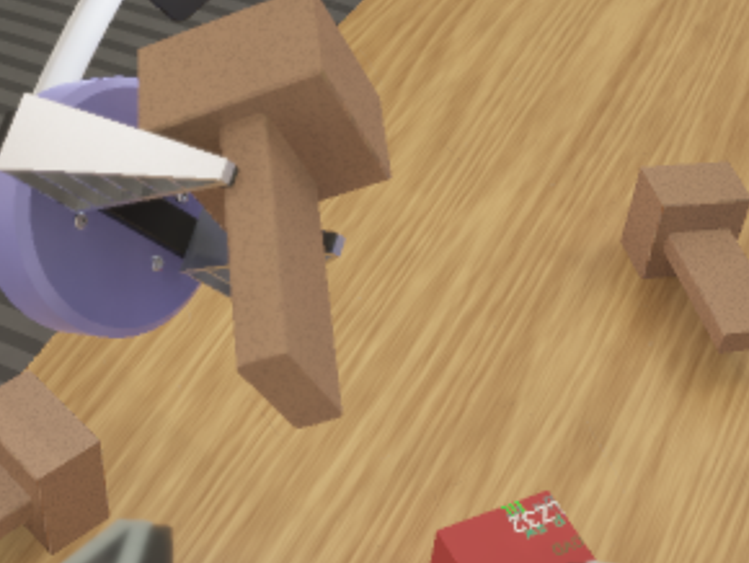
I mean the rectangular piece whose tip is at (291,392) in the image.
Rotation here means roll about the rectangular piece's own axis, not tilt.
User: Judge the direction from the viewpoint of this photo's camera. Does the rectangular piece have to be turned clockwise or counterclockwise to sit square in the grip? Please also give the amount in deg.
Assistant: 16° counterclockwise

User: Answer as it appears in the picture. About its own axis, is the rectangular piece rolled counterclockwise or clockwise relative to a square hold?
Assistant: clockwise

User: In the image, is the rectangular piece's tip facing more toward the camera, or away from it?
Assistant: toward

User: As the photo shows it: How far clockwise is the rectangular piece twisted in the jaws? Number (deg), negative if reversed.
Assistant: 16
